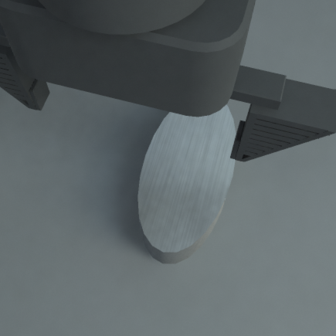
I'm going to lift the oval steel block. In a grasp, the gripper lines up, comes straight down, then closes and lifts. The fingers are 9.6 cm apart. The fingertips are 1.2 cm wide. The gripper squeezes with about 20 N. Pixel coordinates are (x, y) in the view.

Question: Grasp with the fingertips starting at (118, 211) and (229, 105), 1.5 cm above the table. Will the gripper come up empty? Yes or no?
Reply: Yes
